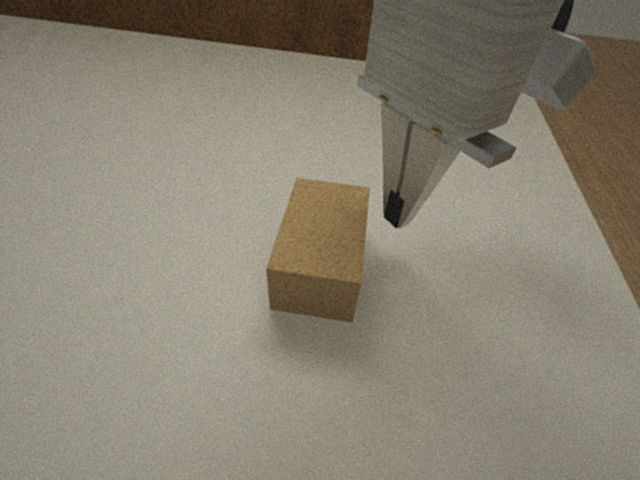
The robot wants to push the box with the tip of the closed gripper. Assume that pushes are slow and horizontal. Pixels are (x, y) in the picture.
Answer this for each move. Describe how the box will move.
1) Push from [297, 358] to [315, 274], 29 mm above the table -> It slides along with almost no turn.
